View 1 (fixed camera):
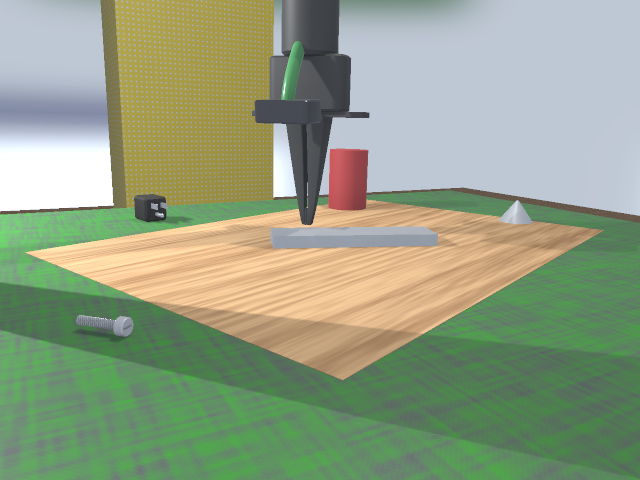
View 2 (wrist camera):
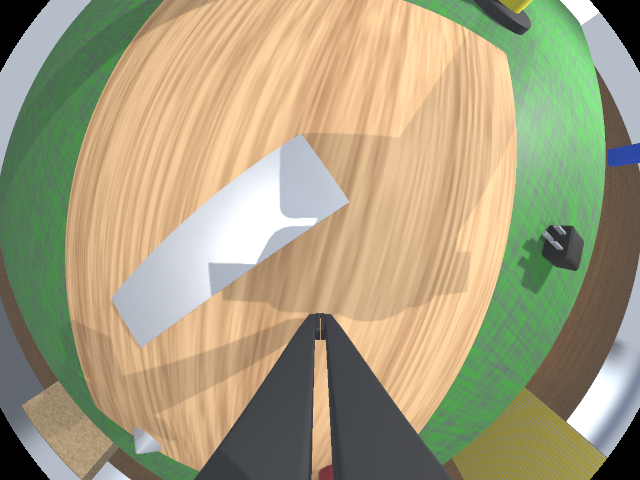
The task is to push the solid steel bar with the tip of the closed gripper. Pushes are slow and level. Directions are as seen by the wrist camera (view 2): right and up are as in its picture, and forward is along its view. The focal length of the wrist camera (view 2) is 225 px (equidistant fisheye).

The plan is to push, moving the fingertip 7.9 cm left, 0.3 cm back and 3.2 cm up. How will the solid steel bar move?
It slides along with almost no turn.
